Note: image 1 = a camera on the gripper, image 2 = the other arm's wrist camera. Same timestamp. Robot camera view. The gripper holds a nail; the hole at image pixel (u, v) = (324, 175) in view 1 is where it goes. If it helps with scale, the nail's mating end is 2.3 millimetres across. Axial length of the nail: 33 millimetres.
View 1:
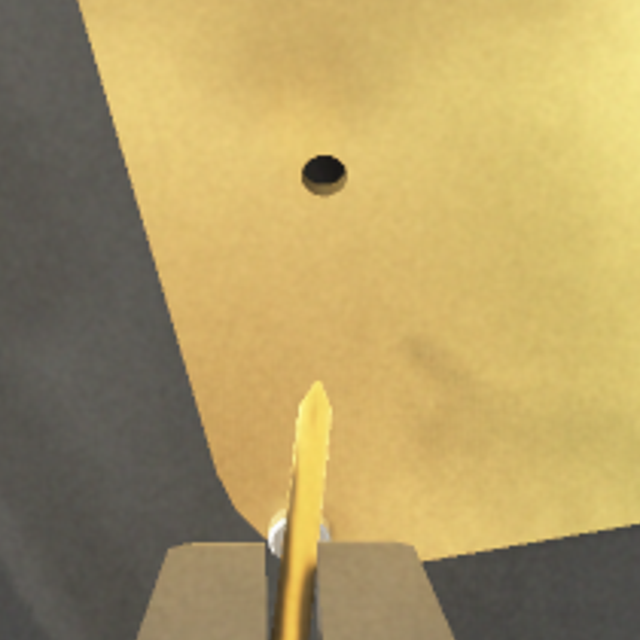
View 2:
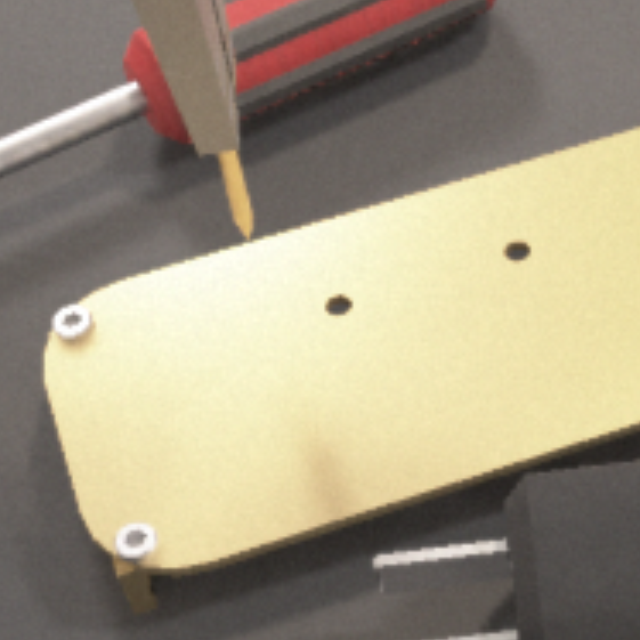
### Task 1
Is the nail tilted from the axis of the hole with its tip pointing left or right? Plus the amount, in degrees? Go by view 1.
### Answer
Right, 4.0 deg
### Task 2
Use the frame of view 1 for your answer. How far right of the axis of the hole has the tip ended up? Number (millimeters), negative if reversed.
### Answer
-1
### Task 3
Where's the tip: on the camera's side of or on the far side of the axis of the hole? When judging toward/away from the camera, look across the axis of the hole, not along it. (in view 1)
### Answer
Far side
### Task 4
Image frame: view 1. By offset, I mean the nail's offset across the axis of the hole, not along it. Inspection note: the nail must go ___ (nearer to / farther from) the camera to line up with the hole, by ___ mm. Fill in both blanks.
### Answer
Nearer to, 9 mm
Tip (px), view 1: (318, 382)
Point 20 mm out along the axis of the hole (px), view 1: (327, 315)
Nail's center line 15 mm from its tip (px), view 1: (303, 514)
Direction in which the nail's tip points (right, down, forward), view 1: [0.08, -0.37, 0.93]
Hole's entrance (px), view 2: (338, 305)
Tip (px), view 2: (248, 237)
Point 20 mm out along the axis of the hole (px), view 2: (314, 202)
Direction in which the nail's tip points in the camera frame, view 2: [0.03, 0.63, 0.78]
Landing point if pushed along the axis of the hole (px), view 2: (269, 311)
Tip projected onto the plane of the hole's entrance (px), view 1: (317, 275)
